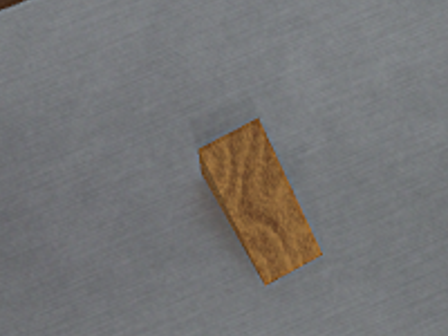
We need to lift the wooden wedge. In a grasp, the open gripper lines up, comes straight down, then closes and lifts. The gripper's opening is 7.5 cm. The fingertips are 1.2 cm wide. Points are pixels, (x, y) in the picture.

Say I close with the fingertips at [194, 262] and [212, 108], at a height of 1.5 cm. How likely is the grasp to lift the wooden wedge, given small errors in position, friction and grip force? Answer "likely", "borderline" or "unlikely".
unlikely
